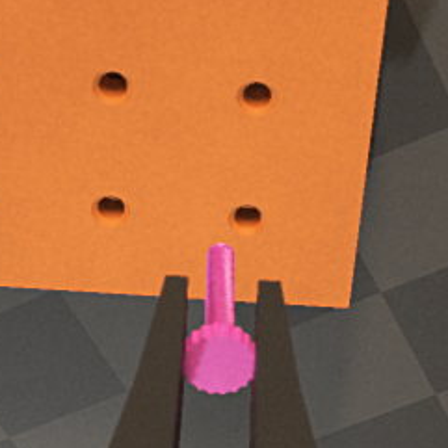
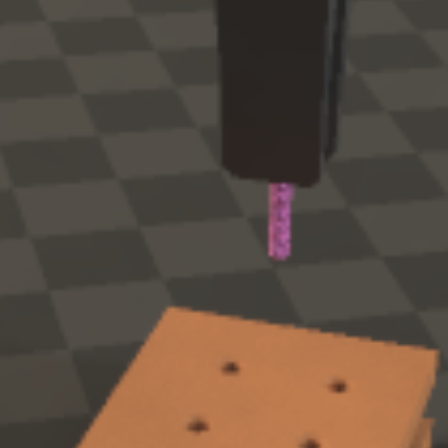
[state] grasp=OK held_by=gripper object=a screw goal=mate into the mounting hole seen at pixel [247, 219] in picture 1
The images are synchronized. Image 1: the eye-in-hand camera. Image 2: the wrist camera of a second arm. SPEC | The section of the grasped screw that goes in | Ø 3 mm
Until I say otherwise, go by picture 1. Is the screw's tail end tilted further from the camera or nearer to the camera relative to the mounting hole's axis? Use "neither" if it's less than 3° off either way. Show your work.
If it were straight, the screw would be seen about 33° from end-on
It's seen about 33° from end-on
Its tail end leans 33 - 33 = 0°
Final answer: neither
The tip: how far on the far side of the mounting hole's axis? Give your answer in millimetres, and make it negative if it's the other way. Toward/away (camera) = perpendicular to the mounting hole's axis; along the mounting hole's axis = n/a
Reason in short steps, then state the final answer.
Picture 1: tip at (220, 253), mounting hole at (247, 219)
Picture 2: tip at (278, 253), mounting hole at (338, 383)
Let g be the gap along the axis, d the offset away from picture 1's camera, and s the offset to the right in picture 1
s ≈ -2.9 mm
In picture 1 it looks 3.8 mm out along the axis: 0.53 g + 0.85 d + 0.01 s = 3.8
In picture 2 it looks 18.0 mm out along the axis: 0.85 g - 0.1 d + 0.52 s = 18.0
Solving: g = 21.9 mm, d = -9.1 mm
Final answer: -9.1
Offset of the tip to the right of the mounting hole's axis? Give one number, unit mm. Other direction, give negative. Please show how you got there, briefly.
Tip at (220, 253), mounting hole at (247, 219)
Gap along the axis ≈ 21.9 mm
Pushed straight in, it lands at (226, 153)
Its miss has a component of 23.8 px to the left
Scale that way ≈ 8.27 px/mm
Offset = 23.8 / 8.27 = 2.9 mm
Final answer: -2.9
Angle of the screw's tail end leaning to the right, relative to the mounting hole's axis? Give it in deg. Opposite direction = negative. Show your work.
Tip at (220, 253)
10 mm back along its center line: (220, 307)
If it were straight, that would be at (217, 307)
The difference has a component of 2.1 px to the right
At about 9.82 px/mm, that's 2.1 / 9.82 = 0.2 mm
Its tail end leans asin(0.2 / 10) = 1° that way, so its tip points to the left
Final answer: +1
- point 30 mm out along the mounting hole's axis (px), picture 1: (242, 368)
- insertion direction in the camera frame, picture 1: [-0.01, -0.57, 0.82]
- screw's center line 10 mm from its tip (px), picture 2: (281, 190)
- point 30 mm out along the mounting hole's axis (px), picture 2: (347, 203)
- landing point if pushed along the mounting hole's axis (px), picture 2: (274, 383)
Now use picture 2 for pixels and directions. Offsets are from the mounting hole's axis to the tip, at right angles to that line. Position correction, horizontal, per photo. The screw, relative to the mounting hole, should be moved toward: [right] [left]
Right
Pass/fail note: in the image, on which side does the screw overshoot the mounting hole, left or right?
Left
